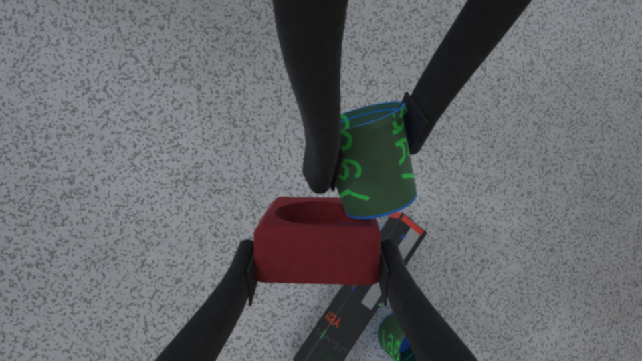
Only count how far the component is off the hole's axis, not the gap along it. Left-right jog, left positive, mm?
19.7 mm
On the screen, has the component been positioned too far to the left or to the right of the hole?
It has been positioned too far to the right.
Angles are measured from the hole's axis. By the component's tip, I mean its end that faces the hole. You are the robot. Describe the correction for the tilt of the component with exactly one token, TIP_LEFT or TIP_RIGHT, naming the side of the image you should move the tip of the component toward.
TIP_LEFT
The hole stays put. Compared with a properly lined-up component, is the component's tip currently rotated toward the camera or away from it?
The tip is rotated 6° away from the camera.
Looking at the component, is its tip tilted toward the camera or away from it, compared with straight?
away
